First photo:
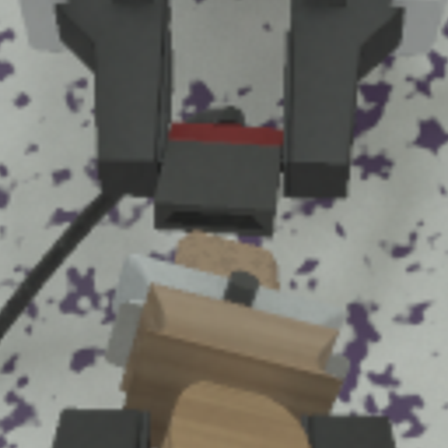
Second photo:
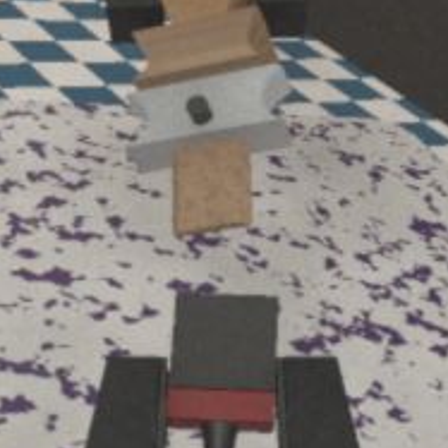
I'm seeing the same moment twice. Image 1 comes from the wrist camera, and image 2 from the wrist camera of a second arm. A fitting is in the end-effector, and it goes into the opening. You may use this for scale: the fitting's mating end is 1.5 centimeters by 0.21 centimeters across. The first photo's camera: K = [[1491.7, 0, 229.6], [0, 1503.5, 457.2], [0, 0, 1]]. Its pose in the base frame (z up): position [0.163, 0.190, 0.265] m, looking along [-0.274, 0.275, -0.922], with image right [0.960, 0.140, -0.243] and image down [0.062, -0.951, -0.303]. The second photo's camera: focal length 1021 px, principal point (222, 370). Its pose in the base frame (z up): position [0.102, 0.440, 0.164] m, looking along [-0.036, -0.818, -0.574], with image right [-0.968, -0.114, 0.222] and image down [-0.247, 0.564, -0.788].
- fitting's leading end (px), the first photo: (230, 246)
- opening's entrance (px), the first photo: (213, 220)
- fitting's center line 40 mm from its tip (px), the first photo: (226, 414)
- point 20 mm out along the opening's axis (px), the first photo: (199, 299)
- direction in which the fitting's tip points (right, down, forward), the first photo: [0.01, -0.62, 0.79]
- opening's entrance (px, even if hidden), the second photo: (227, 300)
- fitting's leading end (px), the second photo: (211, 229)
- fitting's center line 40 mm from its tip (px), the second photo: (207, 42)
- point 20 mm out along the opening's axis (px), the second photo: (233, 204)
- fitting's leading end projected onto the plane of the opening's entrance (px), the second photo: (206, 289)
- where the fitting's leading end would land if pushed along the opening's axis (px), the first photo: (237, 199)
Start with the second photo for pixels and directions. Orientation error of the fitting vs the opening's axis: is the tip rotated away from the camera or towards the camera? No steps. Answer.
away
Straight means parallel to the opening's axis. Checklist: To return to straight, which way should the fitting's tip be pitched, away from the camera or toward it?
The tip should be pitched 4° toward the camera.
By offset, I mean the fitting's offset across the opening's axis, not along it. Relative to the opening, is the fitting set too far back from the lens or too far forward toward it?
Too far forward toward the lens, 4 mm.
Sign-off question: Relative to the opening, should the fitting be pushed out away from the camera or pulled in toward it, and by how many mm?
Out away from the camera, 4 mm
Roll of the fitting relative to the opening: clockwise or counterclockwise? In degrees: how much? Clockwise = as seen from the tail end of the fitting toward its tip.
clockwise, 15°
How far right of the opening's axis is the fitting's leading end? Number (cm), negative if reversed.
-0.4
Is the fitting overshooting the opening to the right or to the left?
left
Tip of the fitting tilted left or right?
Right
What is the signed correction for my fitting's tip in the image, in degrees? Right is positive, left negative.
-5°
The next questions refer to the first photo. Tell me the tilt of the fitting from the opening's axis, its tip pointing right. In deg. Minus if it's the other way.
-4
